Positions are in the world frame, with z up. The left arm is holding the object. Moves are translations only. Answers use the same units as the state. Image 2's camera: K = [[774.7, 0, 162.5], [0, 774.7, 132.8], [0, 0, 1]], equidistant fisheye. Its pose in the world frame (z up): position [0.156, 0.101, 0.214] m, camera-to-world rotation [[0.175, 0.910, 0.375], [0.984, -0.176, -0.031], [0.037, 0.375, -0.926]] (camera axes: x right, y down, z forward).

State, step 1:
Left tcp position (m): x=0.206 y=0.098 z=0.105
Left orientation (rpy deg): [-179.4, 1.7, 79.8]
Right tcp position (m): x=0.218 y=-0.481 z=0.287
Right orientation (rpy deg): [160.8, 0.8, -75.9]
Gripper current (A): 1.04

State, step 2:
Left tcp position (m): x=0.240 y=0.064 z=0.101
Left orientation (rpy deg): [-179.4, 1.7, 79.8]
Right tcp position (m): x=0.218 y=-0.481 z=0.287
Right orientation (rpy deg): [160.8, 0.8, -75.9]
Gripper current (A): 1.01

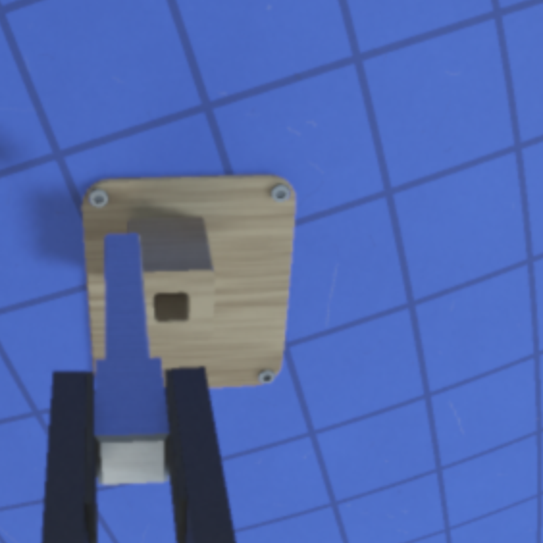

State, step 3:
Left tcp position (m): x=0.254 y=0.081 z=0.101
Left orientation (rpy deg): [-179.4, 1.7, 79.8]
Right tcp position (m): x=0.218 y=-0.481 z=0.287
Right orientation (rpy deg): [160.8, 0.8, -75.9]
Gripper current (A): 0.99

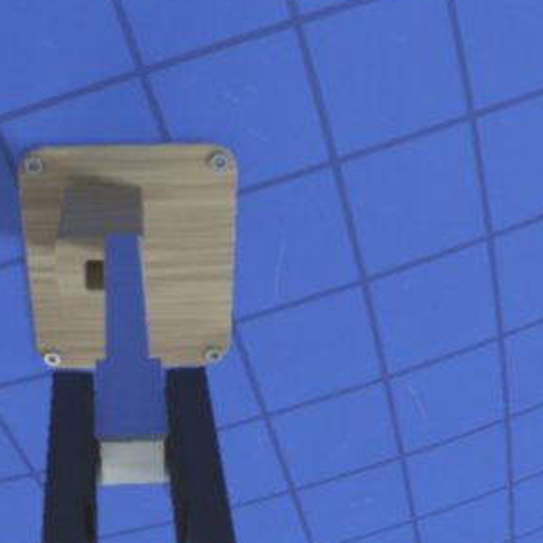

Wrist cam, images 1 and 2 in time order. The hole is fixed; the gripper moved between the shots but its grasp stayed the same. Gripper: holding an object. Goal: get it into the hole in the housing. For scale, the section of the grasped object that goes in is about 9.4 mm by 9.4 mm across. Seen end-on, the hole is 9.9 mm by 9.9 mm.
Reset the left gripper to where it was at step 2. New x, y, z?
x=0.240 y=0.064 z=0.101
